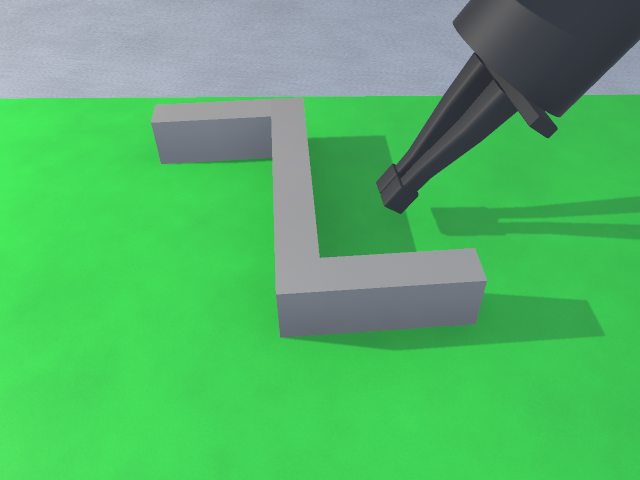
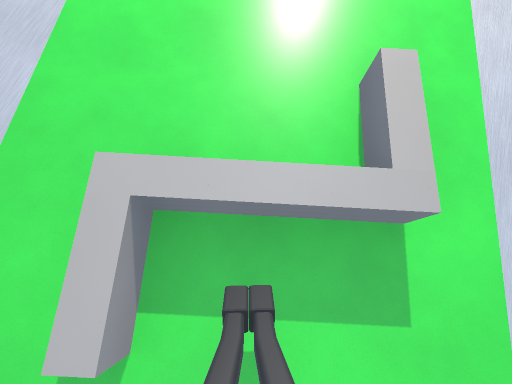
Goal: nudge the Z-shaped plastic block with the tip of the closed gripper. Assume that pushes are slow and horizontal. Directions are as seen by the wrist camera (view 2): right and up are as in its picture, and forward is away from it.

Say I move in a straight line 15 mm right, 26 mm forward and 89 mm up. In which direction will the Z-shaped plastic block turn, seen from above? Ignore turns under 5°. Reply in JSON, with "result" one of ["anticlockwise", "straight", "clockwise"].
{"result": "straight"}

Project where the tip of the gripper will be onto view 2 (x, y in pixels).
[276, 118]

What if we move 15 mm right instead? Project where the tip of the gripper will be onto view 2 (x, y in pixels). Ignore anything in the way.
[280, 296]

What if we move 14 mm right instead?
[279, 296]
